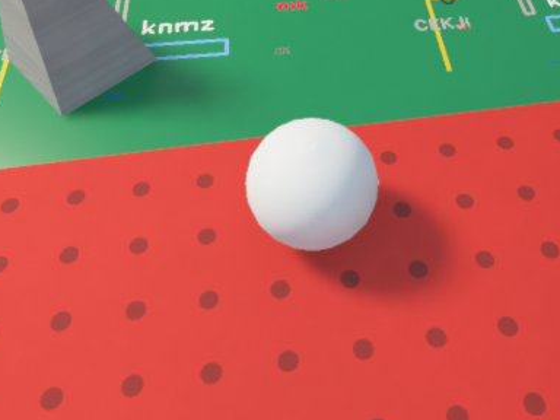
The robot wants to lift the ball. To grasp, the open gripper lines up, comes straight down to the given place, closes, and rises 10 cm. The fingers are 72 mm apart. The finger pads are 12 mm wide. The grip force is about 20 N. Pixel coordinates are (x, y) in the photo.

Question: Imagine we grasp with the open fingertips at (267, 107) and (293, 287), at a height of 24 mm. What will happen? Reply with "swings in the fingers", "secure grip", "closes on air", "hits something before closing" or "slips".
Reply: secure grip
